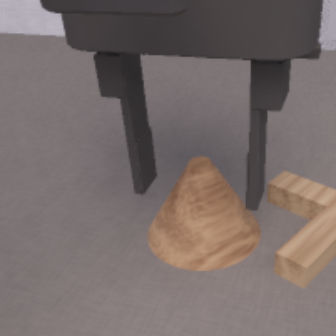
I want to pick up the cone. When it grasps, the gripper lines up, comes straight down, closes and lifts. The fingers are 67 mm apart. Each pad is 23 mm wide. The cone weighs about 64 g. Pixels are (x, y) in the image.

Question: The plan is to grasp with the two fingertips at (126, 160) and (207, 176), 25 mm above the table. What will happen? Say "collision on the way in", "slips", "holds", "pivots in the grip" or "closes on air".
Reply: collision on the way in
